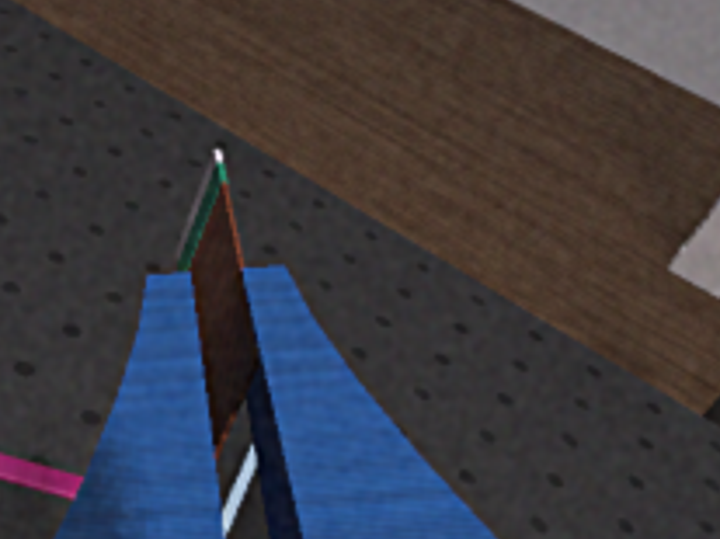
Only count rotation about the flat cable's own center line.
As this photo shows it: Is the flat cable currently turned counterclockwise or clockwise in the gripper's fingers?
Clockwise

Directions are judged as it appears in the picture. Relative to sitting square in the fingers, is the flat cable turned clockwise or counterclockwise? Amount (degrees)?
22 degrees clockwise

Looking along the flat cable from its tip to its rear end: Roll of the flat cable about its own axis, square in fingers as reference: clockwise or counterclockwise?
Counterclockwise
